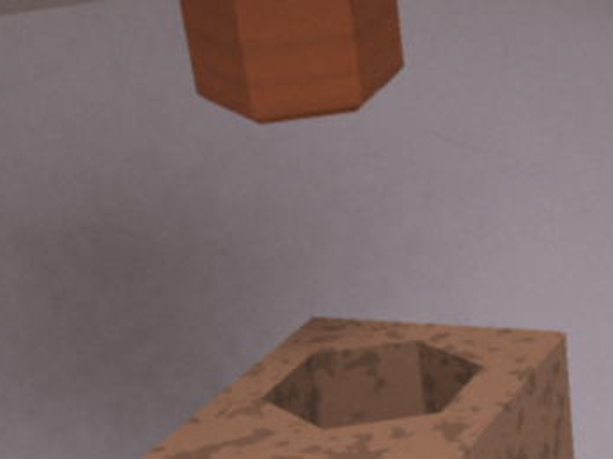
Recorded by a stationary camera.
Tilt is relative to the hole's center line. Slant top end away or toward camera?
away
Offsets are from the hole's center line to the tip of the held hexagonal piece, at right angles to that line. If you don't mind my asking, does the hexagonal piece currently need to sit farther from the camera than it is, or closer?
closer
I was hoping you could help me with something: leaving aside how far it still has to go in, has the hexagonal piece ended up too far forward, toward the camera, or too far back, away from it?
back
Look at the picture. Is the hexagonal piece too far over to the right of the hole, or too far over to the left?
left
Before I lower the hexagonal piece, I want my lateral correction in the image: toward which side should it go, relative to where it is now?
The right.
